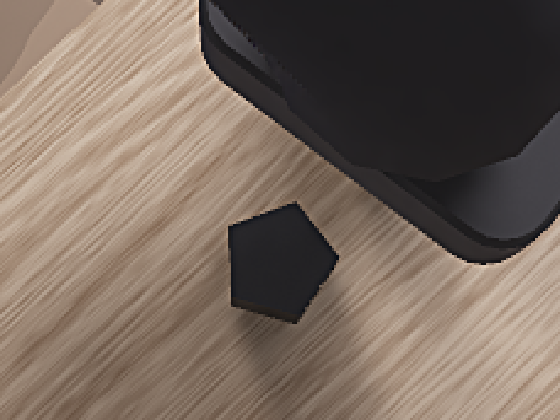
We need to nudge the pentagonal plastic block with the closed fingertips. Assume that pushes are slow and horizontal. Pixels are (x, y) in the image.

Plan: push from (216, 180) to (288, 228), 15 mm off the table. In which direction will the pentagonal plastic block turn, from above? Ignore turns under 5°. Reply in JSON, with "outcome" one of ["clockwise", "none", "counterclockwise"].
{"outcome": "clockwise"}
